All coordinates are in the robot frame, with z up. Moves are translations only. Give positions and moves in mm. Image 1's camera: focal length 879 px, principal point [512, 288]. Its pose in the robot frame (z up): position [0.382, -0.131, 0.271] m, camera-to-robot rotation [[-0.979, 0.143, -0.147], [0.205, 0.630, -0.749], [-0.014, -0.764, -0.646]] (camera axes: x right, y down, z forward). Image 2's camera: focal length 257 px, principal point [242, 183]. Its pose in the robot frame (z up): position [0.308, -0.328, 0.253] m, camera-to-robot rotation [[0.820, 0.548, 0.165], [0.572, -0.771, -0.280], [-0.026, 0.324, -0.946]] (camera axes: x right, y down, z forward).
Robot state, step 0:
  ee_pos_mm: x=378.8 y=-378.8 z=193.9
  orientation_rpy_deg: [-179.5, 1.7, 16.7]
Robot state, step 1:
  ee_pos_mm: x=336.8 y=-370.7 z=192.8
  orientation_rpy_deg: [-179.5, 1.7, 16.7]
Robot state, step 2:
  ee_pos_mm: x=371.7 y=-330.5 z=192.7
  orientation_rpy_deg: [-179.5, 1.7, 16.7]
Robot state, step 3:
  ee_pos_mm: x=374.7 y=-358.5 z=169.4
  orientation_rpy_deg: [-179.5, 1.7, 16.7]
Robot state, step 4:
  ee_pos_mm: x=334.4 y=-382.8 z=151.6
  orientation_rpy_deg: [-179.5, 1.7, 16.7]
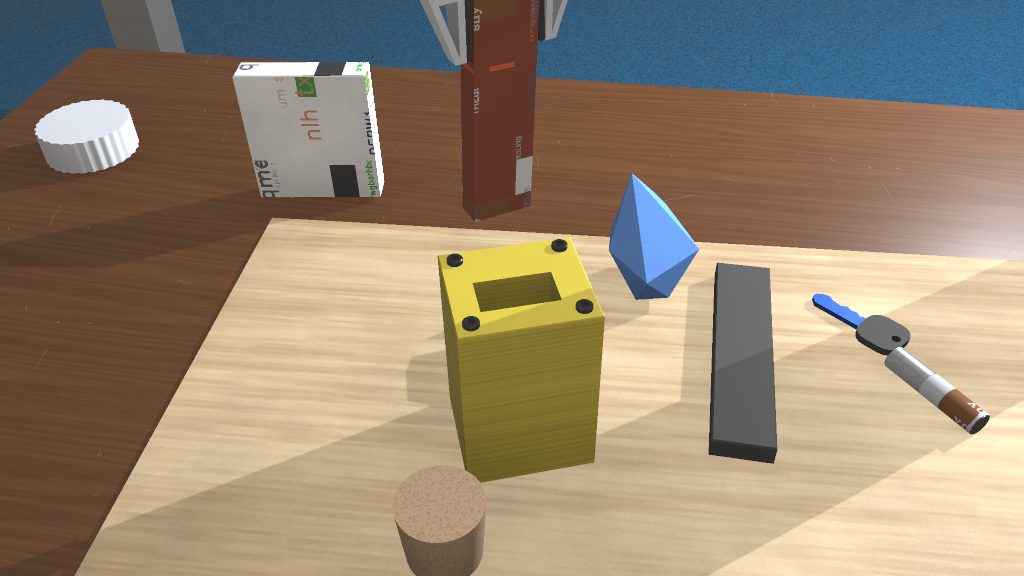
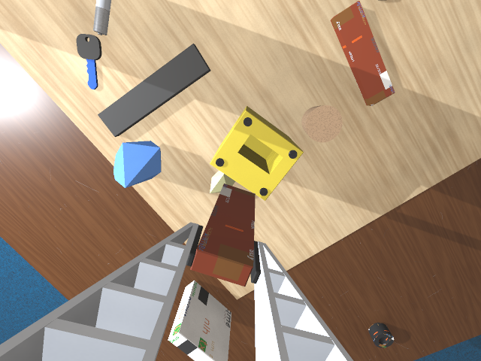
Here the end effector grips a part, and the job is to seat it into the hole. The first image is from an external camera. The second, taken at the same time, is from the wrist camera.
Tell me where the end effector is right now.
x=334.4 y=-382.8 z=151.6
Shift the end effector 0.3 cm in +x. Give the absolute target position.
x=337.4 y=-382.8 z=151.6
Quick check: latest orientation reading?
[-179.5, 1.7, 16.7]
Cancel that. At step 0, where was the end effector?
x=378.8 y=-378.8 z=193.9
